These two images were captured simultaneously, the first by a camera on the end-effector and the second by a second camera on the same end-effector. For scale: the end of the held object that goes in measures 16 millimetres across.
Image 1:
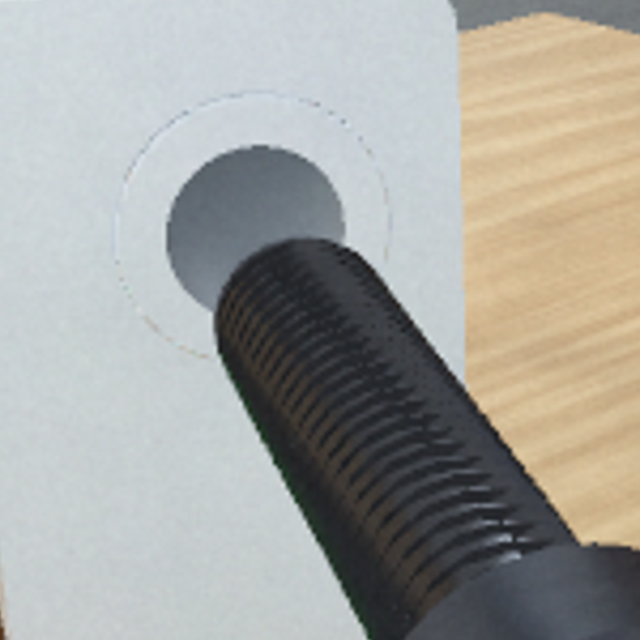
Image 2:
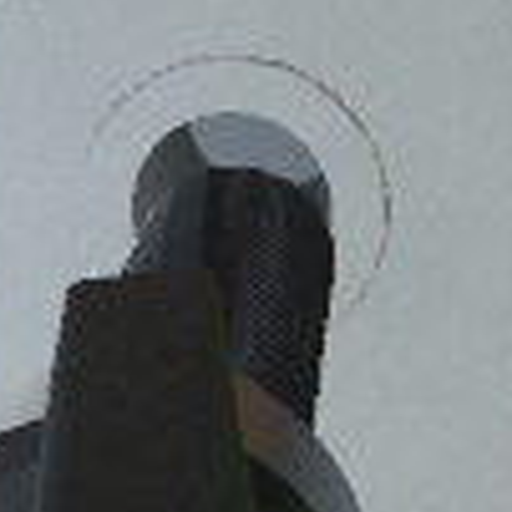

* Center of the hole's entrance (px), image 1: (256,234)
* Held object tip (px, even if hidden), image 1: (298,317)
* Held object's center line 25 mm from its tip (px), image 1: (370,429)
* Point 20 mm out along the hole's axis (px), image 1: (305,307)
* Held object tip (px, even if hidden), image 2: (236,260)
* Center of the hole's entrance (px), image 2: (231,211)
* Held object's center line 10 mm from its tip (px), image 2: (226,292)
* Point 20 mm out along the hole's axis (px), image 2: (210,266)
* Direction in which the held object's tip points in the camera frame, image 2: [0.13, -0.13, 0.98]
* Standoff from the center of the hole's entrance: 17.7 mm
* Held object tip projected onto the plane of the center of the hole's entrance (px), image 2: (252,211)
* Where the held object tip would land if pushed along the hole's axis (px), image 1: (256,252)
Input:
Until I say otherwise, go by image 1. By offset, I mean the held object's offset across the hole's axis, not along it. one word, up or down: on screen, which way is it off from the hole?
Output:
down
